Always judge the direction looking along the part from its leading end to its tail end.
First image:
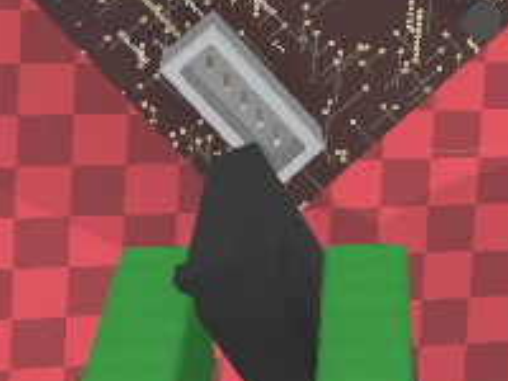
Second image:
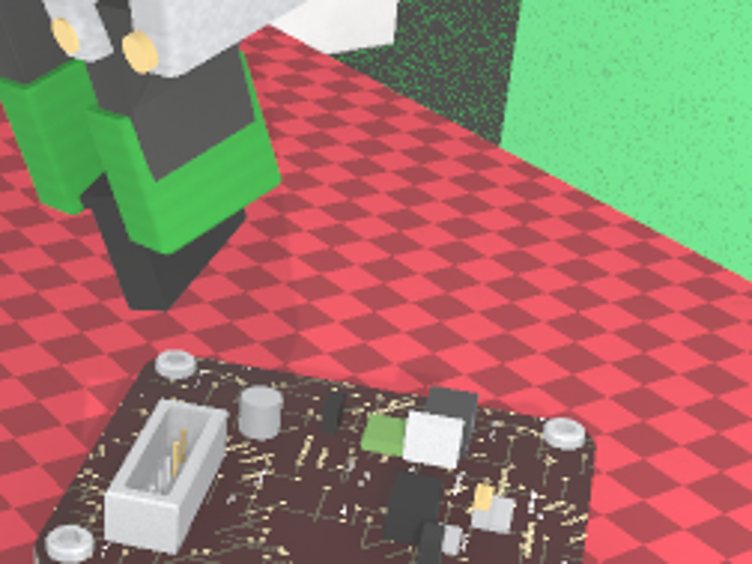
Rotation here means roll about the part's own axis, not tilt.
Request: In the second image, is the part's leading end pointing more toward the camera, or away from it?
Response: Away

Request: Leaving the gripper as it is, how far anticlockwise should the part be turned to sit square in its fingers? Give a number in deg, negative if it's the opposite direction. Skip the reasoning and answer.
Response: 23
